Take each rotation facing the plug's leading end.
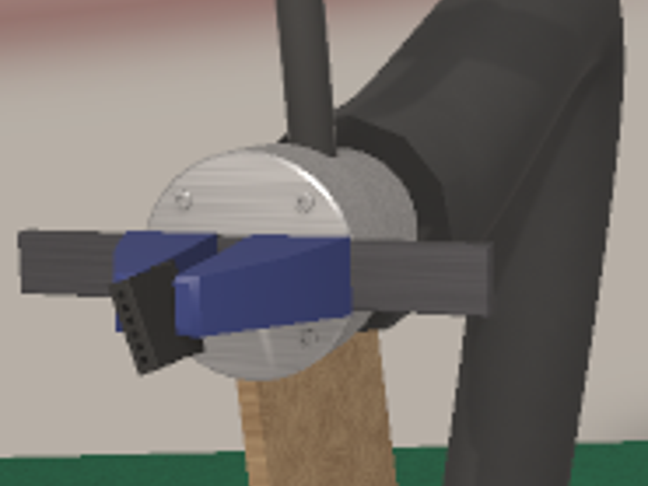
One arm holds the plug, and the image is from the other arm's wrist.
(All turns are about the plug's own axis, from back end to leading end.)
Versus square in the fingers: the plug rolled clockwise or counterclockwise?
counterclockwise
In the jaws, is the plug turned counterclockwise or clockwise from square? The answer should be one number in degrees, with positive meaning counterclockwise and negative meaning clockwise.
19
